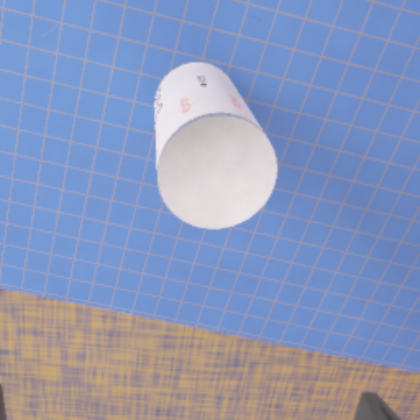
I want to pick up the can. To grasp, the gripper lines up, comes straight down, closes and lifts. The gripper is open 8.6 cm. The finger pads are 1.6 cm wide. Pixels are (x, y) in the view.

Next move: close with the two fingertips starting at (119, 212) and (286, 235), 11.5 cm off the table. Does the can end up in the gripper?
No.
